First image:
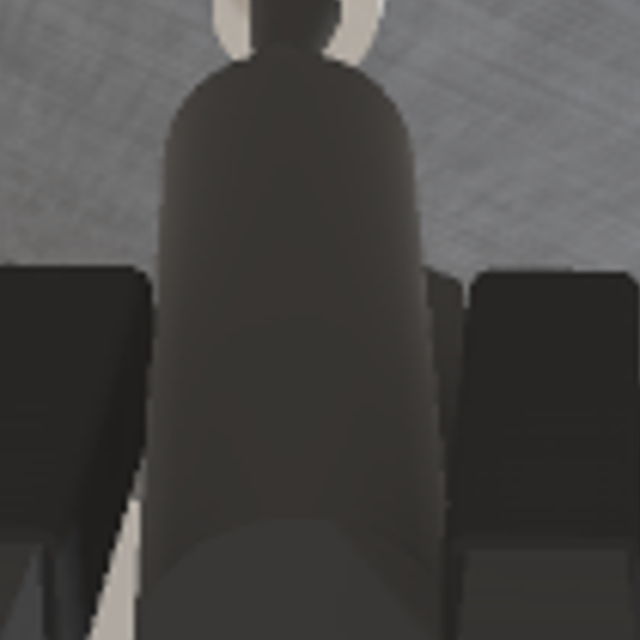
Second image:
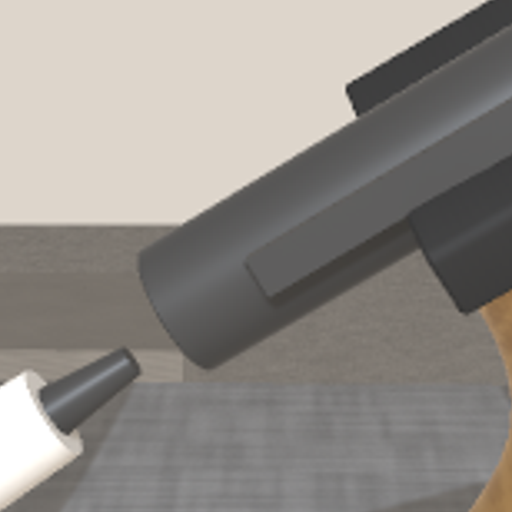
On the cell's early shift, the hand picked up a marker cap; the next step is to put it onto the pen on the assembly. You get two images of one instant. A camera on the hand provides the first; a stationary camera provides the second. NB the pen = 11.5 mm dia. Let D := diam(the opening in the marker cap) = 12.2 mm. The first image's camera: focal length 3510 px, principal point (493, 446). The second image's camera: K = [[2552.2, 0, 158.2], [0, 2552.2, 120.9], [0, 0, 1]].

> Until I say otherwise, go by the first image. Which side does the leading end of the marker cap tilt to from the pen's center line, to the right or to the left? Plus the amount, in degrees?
left, 5 degrees
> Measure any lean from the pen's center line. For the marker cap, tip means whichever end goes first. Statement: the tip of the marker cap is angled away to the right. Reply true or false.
false
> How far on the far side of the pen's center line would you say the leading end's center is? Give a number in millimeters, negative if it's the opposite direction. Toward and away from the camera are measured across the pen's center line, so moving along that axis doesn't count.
2.6
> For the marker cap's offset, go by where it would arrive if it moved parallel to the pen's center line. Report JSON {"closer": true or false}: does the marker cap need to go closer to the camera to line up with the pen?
{"closer": true}
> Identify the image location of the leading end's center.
(288, 163)
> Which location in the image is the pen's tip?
(281, 70)
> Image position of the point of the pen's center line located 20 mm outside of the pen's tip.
(250, 207)
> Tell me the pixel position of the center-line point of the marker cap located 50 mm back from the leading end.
(295, 606)
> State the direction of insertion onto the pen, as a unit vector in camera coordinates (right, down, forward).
[0.03, -0.47, 0.88]
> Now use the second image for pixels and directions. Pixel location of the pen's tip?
(132, 360)
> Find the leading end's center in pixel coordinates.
(175, 310)
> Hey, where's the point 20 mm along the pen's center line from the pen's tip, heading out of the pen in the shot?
(291, 256)
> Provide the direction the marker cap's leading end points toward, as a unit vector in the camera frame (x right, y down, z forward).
[-0.83, 0.51, 0.24]
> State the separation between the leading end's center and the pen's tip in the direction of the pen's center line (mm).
7.2 mm
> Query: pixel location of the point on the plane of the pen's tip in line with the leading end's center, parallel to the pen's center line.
(118, 348)
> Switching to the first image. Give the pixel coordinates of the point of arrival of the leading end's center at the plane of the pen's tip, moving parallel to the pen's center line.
(298, 116)
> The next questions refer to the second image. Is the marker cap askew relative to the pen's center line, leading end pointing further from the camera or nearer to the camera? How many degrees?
further, 4 degrees
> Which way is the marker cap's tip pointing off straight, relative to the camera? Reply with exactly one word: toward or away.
away
